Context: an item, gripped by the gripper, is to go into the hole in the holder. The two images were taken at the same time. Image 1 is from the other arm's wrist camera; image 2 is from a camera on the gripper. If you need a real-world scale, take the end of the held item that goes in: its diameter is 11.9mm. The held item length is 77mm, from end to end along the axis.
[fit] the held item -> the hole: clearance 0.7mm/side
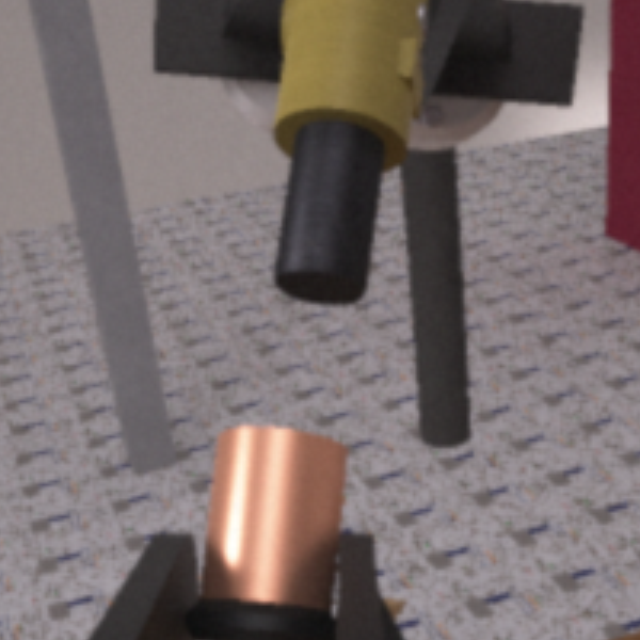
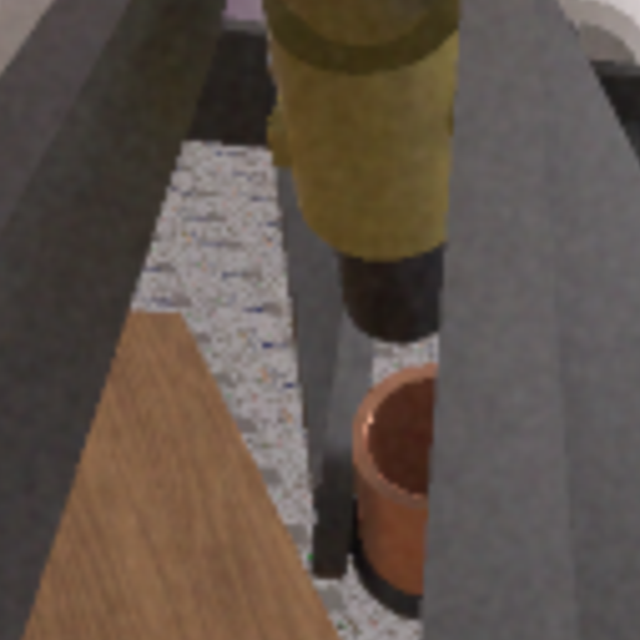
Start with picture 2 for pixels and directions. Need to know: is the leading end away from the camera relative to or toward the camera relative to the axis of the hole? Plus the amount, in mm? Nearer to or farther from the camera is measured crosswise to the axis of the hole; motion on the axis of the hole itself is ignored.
5.2 mm away
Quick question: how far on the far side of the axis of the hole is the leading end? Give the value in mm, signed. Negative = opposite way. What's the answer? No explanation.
5.2
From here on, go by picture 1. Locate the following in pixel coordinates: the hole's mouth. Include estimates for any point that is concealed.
(283, 444)
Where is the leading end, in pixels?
(319, 289)
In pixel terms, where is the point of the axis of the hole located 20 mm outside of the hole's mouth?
(299, 294)
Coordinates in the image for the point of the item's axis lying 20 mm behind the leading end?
(340, 141)
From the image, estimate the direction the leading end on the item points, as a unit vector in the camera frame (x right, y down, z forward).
[-0.13, 0.98, -0.17]
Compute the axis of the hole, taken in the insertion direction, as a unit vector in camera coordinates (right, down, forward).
[-0.09, 0.98, -0.18]
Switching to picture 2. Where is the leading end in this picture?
(402, 294)
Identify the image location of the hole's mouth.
(429, 434)
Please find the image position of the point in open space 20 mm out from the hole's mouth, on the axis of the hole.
(426, 334)
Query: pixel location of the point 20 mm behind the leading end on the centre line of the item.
(388, 176)
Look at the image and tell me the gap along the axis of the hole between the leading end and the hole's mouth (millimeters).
19.1
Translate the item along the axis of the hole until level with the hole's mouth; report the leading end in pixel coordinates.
(407, 390)
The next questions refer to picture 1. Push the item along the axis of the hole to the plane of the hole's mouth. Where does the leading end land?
(304, 437)
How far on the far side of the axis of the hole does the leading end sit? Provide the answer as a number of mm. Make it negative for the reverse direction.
-5.1
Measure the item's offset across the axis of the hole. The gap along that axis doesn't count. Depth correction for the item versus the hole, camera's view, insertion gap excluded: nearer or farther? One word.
farther
